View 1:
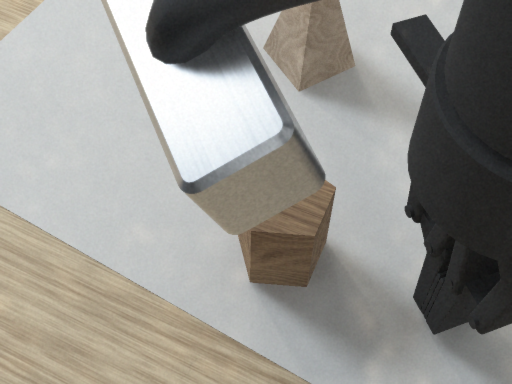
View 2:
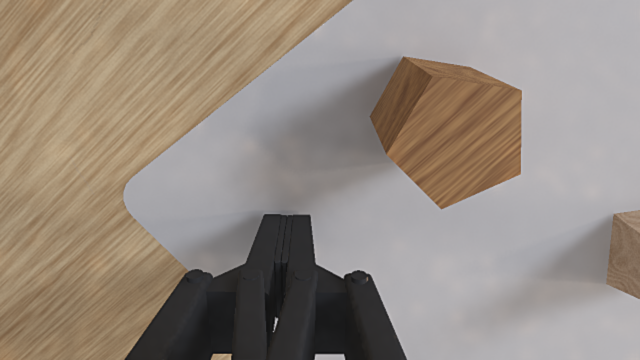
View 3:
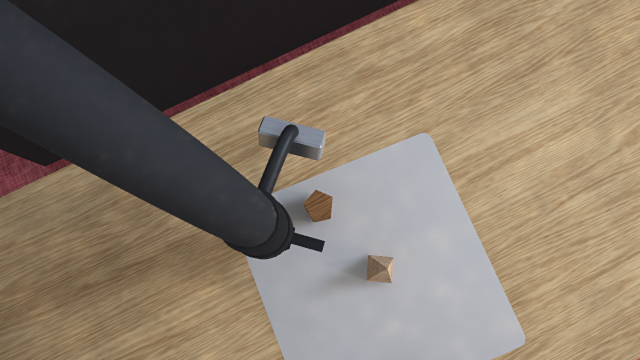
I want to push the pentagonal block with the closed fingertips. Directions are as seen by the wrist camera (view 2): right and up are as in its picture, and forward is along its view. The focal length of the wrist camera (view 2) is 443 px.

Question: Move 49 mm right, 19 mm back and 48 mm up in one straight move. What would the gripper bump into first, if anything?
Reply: The pentagonal block
